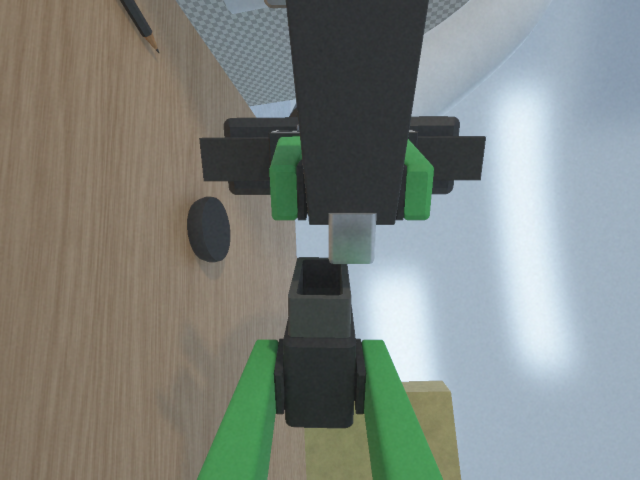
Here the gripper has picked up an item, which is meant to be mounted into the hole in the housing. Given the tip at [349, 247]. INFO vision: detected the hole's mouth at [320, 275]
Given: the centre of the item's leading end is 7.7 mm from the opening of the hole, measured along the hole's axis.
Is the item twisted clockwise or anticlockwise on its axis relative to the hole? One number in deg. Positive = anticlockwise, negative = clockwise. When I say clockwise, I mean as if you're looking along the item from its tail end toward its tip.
0

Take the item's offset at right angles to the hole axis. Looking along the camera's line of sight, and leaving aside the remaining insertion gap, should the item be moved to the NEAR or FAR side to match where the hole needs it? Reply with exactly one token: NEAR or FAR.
NEAR

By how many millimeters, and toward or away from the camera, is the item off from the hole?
1 mm away from the camera.

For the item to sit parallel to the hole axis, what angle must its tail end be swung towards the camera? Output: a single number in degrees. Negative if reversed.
-1

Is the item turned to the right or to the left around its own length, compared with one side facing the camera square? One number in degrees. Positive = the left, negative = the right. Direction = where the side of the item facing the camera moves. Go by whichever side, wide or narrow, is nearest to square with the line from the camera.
-3

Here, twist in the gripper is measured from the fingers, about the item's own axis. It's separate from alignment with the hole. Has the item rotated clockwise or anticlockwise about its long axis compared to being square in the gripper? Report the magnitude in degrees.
0°

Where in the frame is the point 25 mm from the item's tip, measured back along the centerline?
[350, 153]

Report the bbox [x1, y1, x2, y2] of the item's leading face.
[329, 234, 373, 263]

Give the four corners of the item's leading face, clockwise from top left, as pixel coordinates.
[329, 234], [364, 234], [373, 263], [329, 263]

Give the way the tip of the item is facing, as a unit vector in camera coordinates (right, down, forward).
[0.01, 0.95, 0.31]

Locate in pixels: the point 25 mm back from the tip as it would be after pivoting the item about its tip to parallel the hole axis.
[351, 153]
